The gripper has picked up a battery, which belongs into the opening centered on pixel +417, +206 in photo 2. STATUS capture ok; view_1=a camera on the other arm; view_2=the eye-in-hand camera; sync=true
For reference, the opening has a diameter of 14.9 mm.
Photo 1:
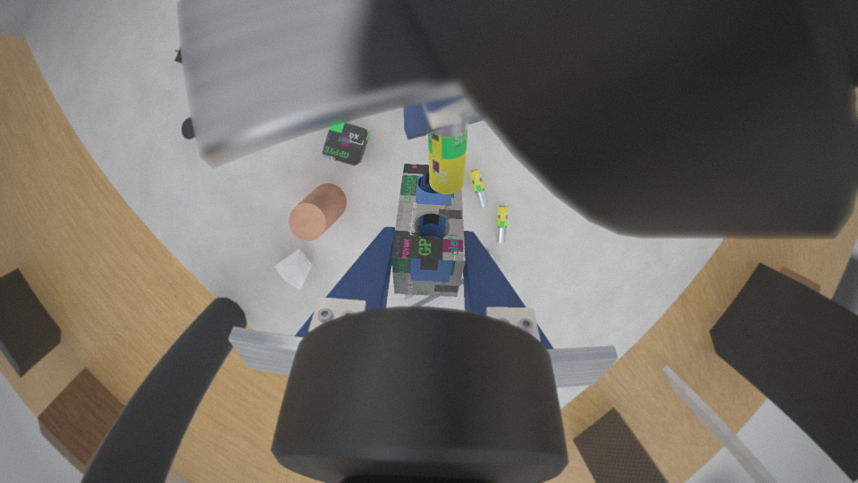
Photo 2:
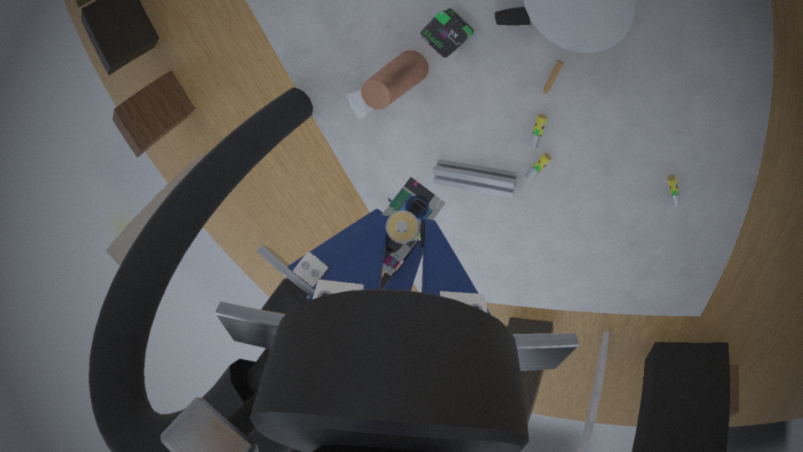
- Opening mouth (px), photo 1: (433, 181)
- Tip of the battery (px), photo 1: (446, 182)
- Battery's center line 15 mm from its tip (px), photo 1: (447, 154)
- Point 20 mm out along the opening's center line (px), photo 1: (436, 146)
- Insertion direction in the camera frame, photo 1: [-0.04, 0.64, 0.77]
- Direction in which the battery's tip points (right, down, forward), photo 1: [0.03, 0.57, 0.82]
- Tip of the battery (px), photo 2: (410, 228)
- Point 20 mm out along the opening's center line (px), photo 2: (419, 202)
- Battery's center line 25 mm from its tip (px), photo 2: (406, 228)
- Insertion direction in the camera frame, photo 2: [0.00, 0.05, 1.00]
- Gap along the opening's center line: 12.4 mm
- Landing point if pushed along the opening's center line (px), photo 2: (409, 229)
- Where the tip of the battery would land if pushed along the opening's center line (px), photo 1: (444, 203)

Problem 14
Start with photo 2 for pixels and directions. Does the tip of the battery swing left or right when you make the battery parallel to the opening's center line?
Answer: Left

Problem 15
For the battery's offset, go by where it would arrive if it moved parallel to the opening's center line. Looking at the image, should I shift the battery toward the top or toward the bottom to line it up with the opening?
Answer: Shift it toward the top of the image.

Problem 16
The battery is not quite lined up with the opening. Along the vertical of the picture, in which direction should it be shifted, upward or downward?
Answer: Upward

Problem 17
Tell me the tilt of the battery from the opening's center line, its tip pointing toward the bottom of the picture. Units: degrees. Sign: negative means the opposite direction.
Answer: -1.4

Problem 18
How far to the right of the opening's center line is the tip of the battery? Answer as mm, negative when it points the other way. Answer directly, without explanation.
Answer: -4.7

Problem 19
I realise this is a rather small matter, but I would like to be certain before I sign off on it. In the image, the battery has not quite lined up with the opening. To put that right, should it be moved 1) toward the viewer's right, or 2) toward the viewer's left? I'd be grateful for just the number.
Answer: 1
